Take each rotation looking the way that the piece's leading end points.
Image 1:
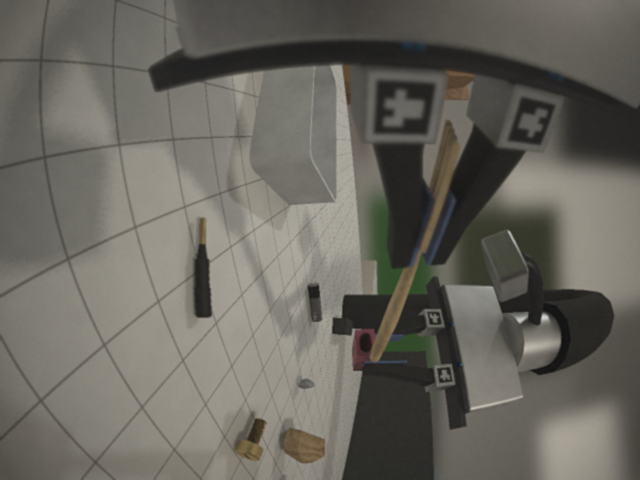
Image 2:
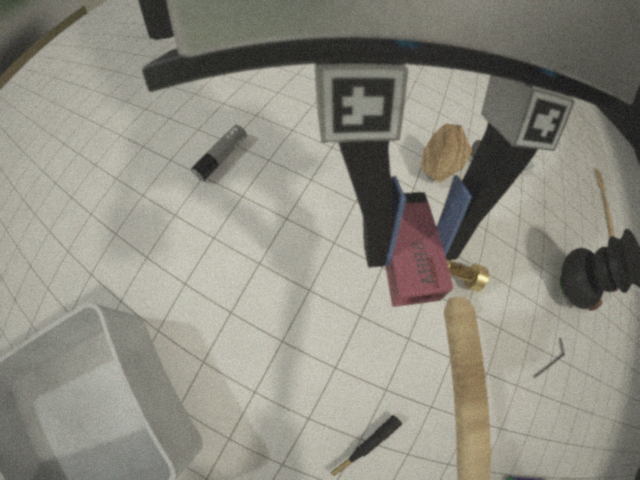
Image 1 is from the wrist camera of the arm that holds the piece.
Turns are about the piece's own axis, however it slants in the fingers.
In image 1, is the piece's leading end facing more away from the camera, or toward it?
Away
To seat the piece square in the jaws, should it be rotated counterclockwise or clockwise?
Counterclockwise
